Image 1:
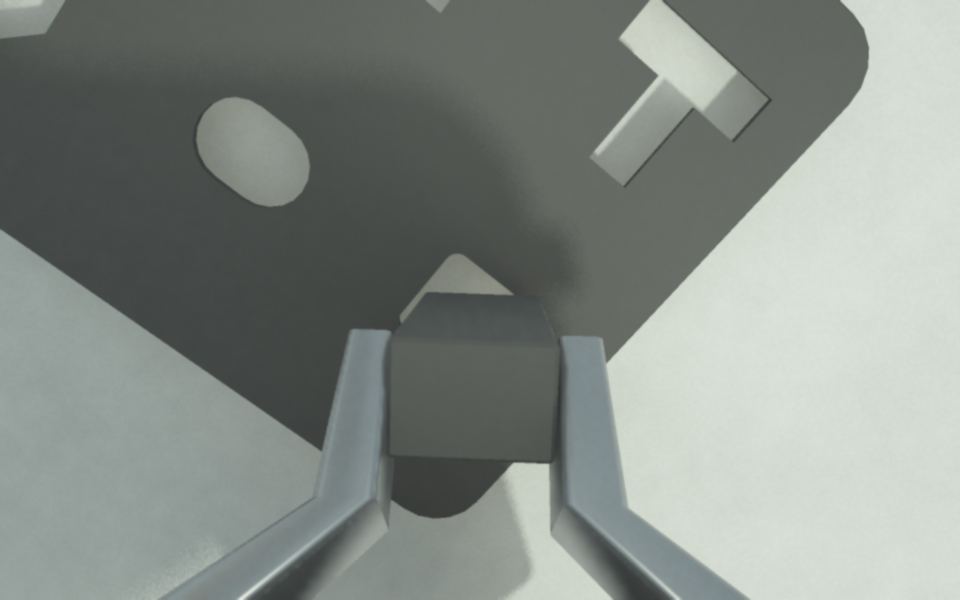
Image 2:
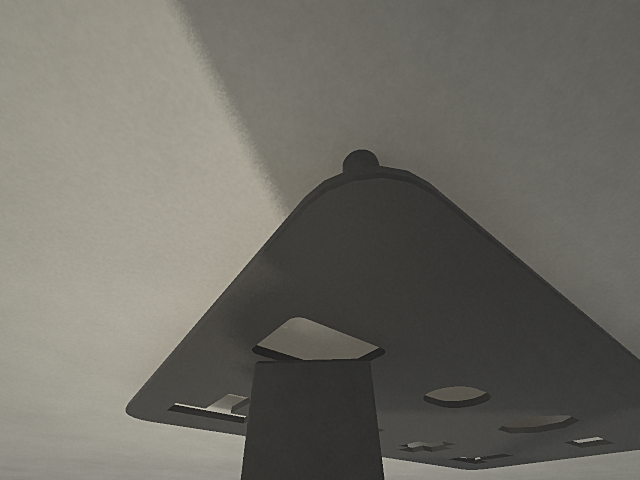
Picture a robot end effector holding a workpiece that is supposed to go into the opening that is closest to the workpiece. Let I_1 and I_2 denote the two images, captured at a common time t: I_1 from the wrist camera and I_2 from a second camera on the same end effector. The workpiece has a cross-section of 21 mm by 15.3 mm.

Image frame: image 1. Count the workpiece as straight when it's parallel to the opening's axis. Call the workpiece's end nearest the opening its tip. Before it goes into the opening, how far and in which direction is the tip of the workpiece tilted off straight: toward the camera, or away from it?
11° away from the camera
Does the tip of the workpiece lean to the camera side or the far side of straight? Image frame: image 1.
It leans to the far side, by 11°.
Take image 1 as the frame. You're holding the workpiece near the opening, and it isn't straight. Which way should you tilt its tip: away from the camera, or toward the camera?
toward
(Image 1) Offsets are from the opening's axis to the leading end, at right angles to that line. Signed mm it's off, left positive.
-1.1 mm
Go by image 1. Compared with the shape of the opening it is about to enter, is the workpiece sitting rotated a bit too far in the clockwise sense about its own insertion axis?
No
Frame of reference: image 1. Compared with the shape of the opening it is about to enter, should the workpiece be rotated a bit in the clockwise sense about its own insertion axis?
Yes
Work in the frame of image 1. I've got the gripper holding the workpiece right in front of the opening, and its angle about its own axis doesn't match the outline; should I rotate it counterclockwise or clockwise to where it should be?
Rotate it 37° clockwise.
